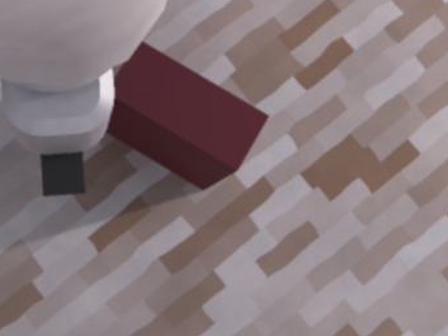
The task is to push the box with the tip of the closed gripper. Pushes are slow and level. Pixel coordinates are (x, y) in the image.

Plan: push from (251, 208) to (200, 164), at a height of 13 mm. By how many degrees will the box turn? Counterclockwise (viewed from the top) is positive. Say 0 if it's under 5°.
0
